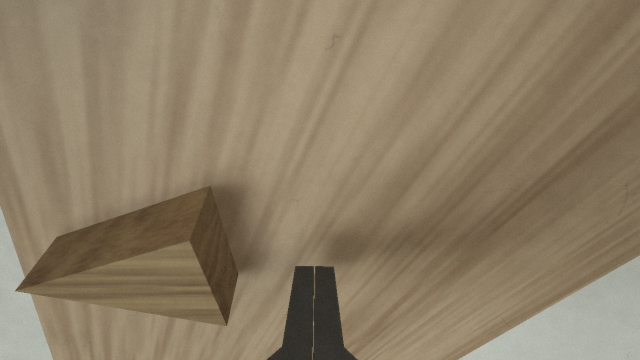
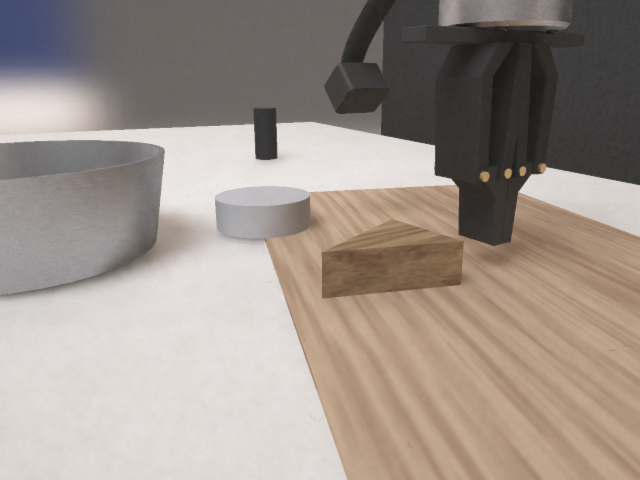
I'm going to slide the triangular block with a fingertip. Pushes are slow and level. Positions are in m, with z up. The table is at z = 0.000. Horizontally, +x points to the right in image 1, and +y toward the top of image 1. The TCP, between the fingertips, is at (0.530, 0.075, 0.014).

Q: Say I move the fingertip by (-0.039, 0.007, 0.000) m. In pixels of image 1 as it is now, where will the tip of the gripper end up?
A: (194, 273)

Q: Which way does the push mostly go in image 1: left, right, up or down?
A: left

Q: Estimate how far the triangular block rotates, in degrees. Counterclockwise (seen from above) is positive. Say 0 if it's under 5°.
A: 0

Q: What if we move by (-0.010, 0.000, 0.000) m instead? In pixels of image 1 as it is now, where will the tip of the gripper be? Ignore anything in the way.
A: (284, 285)
